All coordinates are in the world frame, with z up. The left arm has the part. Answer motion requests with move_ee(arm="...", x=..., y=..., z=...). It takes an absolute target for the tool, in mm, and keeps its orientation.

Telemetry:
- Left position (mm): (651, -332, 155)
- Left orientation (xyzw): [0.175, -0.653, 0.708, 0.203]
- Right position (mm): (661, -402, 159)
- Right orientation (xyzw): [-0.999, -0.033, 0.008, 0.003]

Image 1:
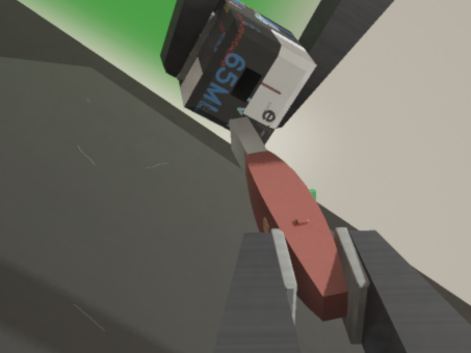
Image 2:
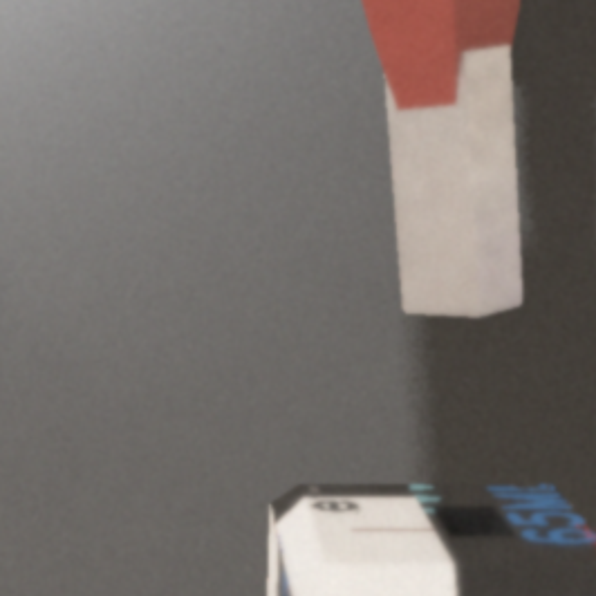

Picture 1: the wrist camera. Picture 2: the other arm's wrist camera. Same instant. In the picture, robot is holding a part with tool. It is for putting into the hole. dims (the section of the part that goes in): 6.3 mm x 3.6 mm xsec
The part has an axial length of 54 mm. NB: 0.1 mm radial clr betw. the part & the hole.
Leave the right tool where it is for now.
move_ee(arm="right", x=661, y=-402, z=159)
